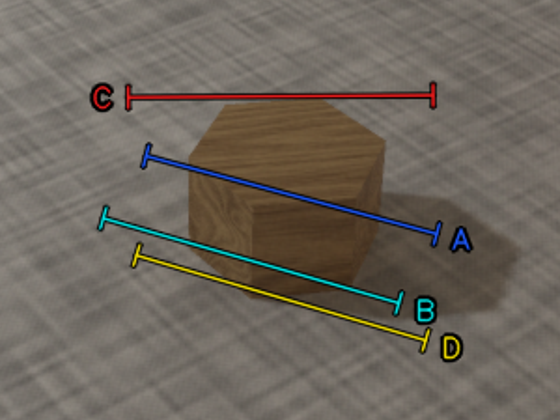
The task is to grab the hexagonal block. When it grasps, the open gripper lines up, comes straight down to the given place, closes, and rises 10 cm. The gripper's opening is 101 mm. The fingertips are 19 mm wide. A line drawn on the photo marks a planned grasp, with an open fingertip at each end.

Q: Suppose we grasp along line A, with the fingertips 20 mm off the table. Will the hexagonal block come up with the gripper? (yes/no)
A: yes
